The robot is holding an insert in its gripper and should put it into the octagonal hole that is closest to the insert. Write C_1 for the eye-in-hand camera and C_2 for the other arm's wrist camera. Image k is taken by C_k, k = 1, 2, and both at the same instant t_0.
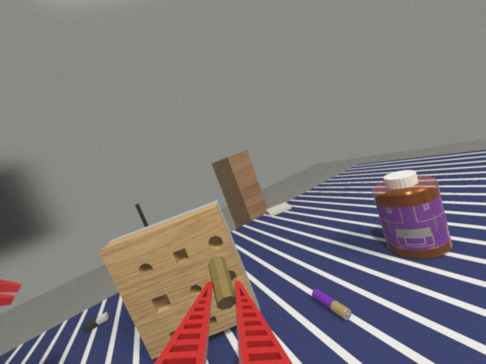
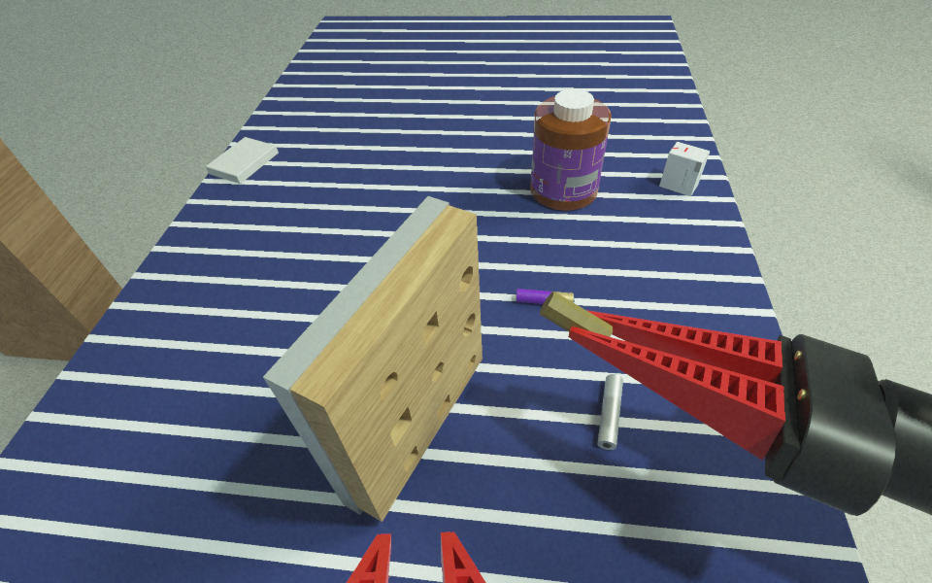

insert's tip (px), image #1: (216, 262)
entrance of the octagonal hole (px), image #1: (215, 242)
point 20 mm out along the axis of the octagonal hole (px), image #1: (214, 251)
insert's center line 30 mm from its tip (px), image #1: (224, 295)
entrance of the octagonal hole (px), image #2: (466, 279)
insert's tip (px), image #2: (546, 302)
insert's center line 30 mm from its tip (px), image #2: (595, 332)
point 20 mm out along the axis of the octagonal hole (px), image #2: (499, 291)
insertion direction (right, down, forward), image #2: [-0.88, -0.33, 0.35]
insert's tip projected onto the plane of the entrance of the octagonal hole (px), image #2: (469, 274)
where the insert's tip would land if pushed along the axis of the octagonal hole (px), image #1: (218, 241)
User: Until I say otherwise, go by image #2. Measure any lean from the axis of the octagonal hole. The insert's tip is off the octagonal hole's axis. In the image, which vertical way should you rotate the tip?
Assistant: Down
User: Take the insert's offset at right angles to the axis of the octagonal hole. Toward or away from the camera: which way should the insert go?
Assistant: Toward the camera
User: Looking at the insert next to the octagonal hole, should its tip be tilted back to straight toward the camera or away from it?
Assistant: Its tip should be tilted back away from the camera.
